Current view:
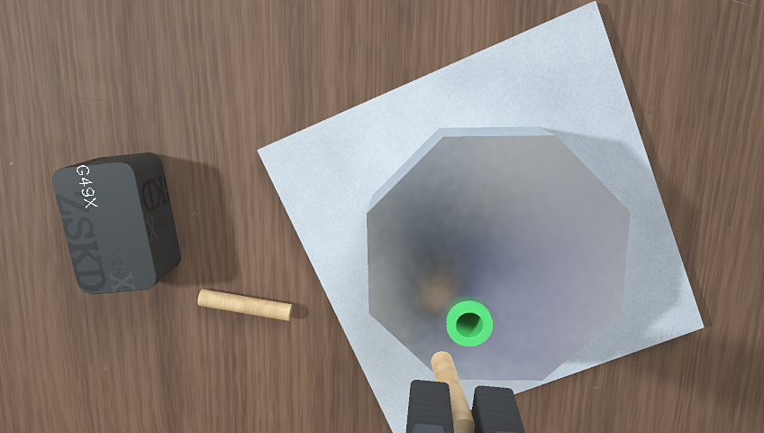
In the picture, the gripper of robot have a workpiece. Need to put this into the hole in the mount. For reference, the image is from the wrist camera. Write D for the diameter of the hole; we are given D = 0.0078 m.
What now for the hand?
Tilt the workpiece's tail end 6° left, pivoting on its tip. Move the workpiece 9.3 mm right and 2.6 mm toward the camera. Then slide it straight in.

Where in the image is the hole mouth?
(469, 325)

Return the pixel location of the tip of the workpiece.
(441, 360)

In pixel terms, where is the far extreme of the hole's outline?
(471, 337)

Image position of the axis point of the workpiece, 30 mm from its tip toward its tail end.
(462, 427)

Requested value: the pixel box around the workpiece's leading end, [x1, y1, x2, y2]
[431, 351, 452, 370]

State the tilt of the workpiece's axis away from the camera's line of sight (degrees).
29°

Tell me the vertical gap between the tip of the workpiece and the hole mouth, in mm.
13.5 mm

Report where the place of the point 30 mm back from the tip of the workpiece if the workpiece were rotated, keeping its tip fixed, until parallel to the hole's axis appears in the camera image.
(448, 427)

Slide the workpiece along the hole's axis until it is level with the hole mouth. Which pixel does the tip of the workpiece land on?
(439, 338)
